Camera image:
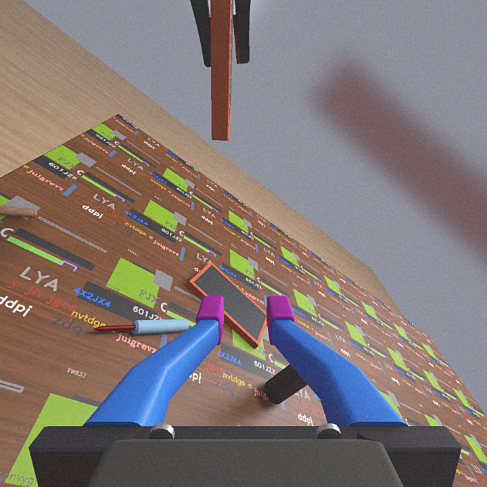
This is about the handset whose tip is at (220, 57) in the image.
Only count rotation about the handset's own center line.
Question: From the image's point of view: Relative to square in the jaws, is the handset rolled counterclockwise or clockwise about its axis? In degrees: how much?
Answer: Clockwise, 8°

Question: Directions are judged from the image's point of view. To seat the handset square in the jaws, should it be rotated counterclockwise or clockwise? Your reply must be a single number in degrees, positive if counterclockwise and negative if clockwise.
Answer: 8

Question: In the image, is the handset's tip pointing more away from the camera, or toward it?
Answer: Toward

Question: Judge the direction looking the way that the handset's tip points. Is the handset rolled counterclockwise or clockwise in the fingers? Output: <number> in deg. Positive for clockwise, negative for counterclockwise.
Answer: -8
